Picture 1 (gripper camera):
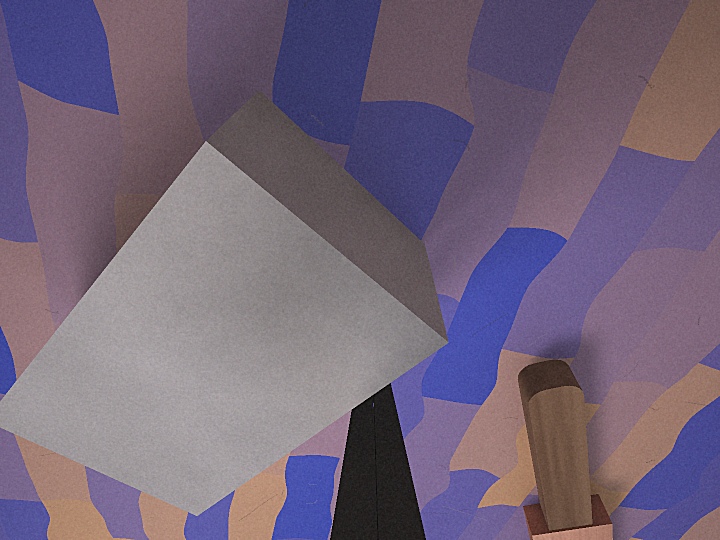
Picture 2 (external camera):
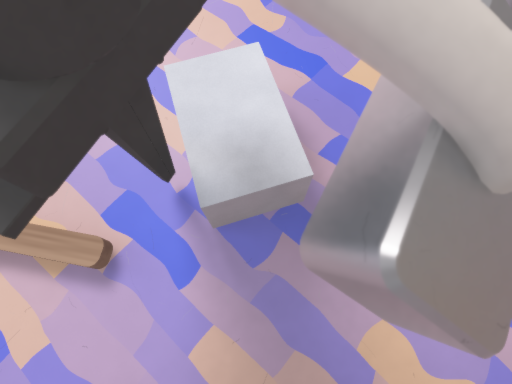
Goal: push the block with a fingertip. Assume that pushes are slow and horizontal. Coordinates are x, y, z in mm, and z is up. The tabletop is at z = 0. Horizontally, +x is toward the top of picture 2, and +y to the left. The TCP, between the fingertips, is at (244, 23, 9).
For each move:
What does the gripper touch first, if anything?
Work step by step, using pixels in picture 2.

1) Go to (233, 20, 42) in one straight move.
Path of the gripper's tip: (169, 176) to (154, 170)
Height above the table: 9 mm to 42 mm
Nothing is in the way.
Answer: Nothing
